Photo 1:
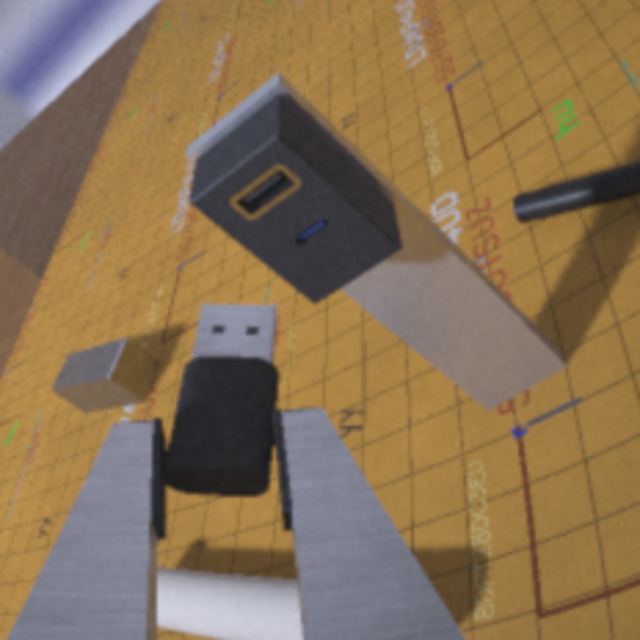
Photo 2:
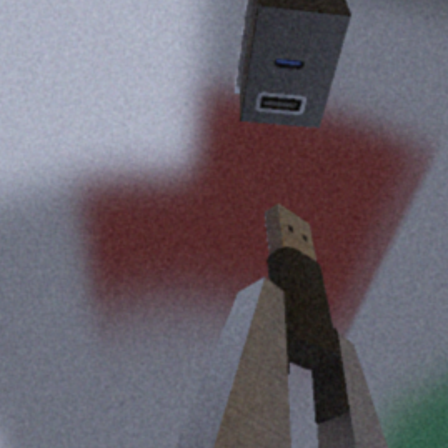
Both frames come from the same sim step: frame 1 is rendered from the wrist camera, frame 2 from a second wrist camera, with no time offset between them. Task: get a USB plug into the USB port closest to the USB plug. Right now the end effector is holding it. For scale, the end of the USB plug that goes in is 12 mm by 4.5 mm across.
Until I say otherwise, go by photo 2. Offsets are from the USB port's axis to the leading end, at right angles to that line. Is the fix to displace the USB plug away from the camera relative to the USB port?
No

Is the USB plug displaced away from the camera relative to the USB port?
Yes

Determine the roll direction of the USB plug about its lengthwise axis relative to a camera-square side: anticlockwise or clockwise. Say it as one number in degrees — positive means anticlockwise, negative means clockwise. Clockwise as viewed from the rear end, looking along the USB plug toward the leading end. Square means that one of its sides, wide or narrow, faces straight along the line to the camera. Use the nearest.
34

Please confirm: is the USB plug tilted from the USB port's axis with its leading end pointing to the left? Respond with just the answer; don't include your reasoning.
yes

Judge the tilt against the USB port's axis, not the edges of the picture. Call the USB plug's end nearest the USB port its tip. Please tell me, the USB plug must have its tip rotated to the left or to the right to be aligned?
To the right.

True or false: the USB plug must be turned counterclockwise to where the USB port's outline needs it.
True
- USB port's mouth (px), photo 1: (265, 192)
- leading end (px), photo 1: (239, 313)
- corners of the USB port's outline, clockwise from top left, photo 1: (234, 201), (279, 168), (296, 183), (251, 215)
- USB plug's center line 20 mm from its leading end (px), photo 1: (225, 413)
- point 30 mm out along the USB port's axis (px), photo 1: (261, 295)
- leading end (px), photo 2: (287, 217)
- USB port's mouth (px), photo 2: (280, 103)
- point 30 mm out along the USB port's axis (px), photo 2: (288, 179)
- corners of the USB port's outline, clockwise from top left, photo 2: (261, 95), (302, 99), (299, 111), (259, 108)
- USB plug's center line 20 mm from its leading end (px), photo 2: (299, 296)
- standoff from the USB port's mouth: 38 mm
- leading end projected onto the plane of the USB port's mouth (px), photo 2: (277, 116)
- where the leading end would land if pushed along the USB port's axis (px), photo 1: (249, 178)
